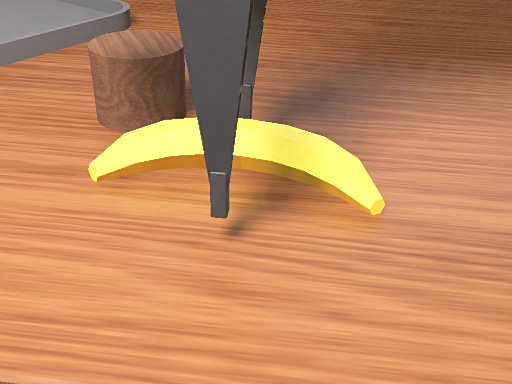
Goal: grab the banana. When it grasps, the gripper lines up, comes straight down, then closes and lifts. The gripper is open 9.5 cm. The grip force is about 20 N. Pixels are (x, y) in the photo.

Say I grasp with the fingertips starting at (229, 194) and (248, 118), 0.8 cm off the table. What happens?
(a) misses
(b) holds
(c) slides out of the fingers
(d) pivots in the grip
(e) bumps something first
b

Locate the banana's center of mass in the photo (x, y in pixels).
(241, 152)
